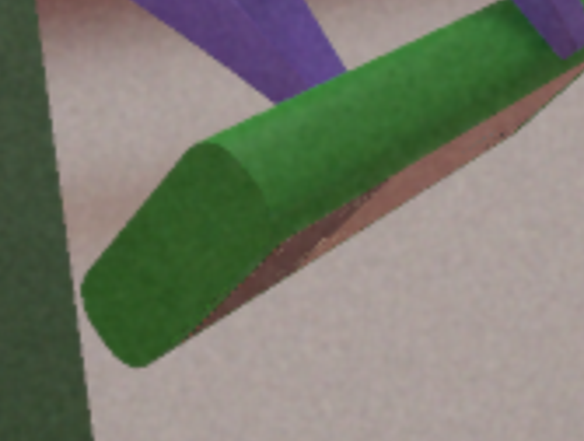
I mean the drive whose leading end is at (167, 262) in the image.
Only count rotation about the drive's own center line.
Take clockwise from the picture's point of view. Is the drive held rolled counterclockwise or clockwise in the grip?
Counterclockwise
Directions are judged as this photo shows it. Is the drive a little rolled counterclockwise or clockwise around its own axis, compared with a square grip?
Counterclockwise
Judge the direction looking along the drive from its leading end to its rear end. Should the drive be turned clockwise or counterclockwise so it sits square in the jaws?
Clockwise
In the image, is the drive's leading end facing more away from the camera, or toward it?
Toward
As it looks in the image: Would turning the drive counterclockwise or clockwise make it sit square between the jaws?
Clockwise
